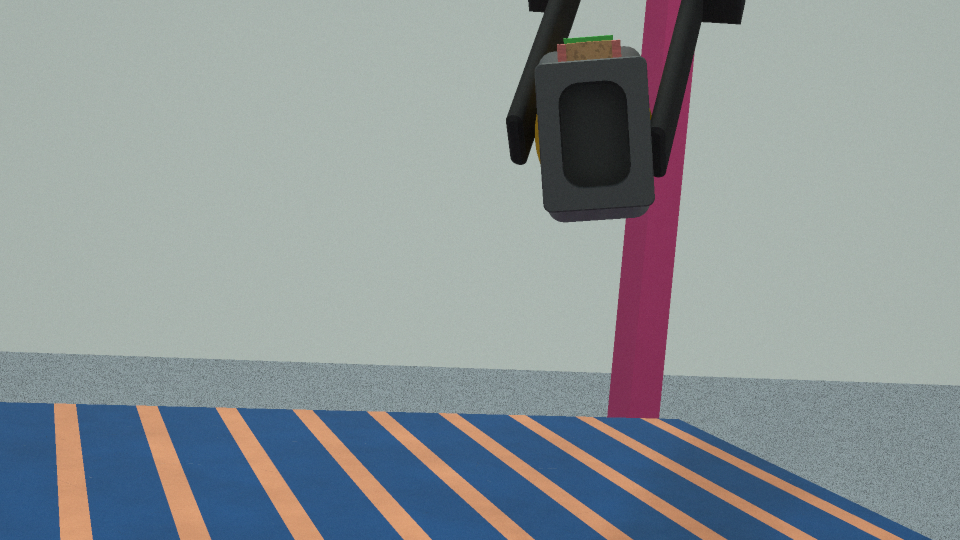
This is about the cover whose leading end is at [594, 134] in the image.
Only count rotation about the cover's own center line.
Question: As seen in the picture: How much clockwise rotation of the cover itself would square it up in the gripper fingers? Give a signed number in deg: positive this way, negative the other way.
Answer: 9

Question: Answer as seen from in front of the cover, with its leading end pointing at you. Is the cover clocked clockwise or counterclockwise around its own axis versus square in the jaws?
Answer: counterclockwise
